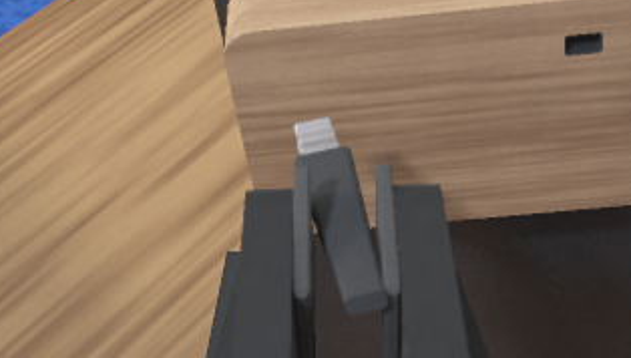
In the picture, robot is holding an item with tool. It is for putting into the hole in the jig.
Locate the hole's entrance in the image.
[583, 44]
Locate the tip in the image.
[313, 131]
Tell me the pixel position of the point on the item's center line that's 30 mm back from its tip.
[355, 265]
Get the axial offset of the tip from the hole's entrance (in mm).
11.4 mm
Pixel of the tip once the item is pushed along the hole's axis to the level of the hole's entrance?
[313, 67]
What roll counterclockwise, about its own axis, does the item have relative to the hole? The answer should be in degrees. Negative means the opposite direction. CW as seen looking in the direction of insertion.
1
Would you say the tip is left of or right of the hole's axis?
left
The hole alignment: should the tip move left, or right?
right
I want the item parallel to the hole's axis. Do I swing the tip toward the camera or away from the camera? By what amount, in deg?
toward, 20°
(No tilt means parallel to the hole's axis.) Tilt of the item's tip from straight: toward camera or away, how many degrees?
Away, 20°
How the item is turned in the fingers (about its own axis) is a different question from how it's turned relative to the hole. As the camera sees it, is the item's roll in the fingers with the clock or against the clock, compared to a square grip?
against the clock
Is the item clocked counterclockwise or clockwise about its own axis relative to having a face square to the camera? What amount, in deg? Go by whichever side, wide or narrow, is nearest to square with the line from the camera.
clockwise, 7°
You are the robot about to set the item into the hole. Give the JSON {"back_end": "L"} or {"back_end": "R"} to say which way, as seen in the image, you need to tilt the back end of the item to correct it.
{"back_end": "L"}
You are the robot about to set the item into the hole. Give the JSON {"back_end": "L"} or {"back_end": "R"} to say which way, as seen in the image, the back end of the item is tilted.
{"back_end": "R"}
